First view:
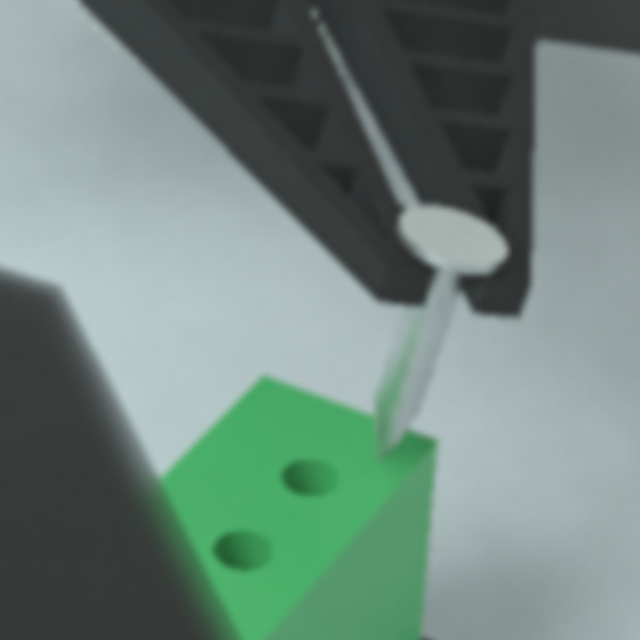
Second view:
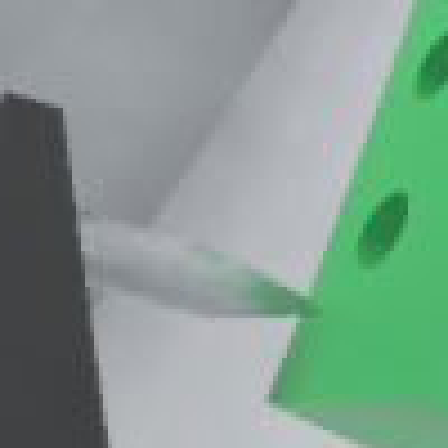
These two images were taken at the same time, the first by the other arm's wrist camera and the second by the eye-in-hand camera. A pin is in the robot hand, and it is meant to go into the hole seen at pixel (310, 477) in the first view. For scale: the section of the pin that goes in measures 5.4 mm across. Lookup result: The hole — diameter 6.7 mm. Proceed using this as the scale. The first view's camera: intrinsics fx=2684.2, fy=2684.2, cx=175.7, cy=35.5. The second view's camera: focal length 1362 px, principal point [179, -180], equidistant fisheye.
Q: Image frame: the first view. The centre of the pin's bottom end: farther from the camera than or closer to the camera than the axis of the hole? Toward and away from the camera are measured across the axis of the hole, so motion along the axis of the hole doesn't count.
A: farther
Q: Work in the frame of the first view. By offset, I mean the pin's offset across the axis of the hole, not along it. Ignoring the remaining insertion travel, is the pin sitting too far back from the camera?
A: Yes.
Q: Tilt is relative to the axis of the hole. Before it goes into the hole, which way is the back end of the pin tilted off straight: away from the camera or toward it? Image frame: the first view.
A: The back end is tilted 5° away from the camera.
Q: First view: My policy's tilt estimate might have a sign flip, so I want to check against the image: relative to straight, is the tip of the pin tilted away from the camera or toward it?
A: The tip is tilted toward the camera.
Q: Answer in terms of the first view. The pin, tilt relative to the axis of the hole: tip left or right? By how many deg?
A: left, 12°
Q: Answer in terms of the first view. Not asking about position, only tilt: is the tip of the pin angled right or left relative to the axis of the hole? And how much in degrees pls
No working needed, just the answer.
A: left, 12°
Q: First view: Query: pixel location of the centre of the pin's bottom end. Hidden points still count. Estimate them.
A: [378, 462]
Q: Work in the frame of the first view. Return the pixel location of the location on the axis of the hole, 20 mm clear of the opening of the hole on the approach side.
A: [319, 330]
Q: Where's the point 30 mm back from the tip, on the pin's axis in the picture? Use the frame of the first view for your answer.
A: [452, 236]
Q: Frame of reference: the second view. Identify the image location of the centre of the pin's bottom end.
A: [319, 310]
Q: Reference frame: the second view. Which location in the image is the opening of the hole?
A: [381, 230]
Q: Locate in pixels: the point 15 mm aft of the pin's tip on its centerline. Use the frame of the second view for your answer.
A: [134, 262]
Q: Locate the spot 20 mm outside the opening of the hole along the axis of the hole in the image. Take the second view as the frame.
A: [157, 111]
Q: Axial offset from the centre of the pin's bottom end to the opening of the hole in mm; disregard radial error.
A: 0 mm
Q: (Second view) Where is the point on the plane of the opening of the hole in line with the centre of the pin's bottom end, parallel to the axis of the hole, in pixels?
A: [321, 311]
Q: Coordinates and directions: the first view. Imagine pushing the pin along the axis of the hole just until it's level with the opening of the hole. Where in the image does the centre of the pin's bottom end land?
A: [378, 463]
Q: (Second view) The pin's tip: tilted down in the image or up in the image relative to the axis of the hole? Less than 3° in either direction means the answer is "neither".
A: up
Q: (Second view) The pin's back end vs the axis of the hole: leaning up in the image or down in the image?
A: down
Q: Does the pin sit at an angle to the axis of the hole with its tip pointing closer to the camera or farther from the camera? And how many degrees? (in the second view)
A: closer, 5°
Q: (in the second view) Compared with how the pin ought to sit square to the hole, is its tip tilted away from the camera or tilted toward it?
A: Toward it
